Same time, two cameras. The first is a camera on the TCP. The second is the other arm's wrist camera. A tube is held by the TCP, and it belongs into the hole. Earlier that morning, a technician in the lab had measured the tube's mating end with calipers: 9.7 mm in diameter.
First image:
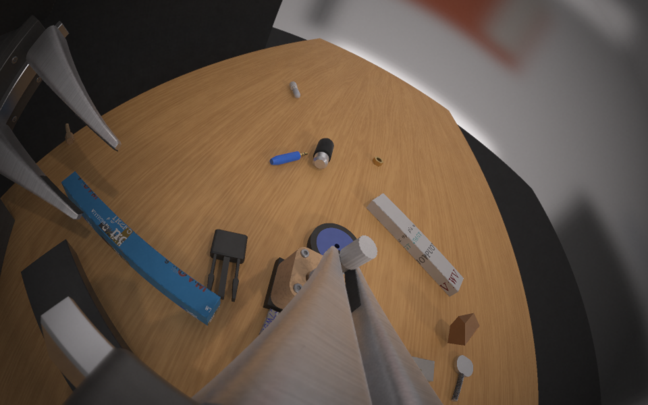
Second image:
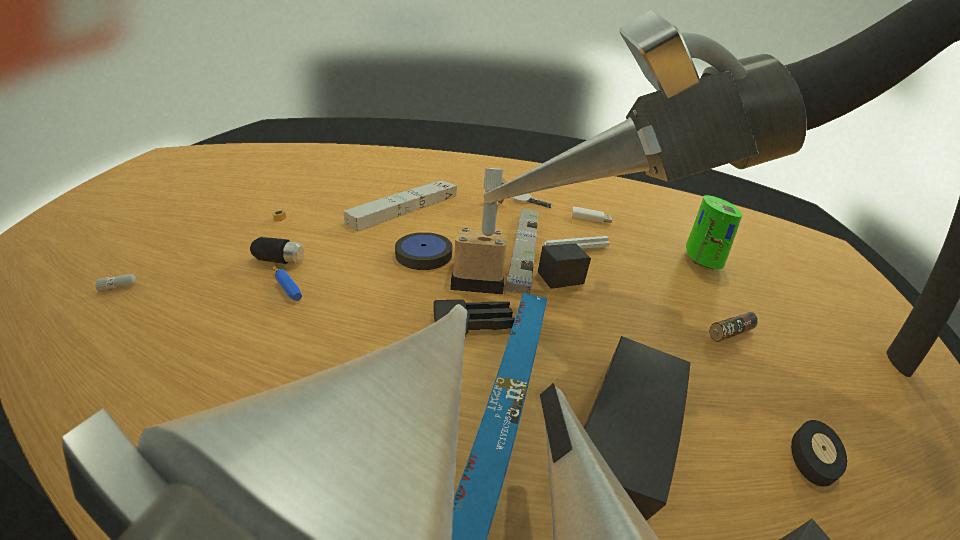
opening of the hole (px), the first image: (313, 279)
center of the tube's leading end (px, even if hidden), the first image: (312, 279)
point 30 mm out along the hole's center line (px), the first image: (344, 261)
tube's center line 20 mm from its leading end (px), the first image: (333, 268)
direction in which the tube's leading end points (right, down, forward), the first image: [-0.58, 0.53, 0.61]
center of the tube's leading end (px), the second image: (487, 235)
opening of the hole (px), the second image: (484, 239)
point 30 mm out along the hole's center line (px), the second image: (488, 197)
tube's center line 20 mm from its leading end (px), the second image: (490, 207)
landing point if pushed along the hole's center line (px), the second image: (487, 239)
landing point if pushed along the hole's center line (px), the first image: (309, 281)
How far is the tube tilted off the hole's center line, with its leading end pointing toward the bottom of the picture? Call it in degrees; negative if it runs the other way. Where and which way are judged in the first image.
0
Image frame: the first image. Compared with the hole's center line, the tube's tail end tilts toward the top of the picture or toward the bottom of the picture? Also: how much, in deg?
0°
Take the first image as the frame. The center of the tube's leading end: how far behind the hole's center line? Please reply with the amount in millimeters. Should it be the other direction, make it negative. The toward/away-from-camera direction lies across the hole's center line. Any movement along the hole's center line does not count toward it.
-2.9
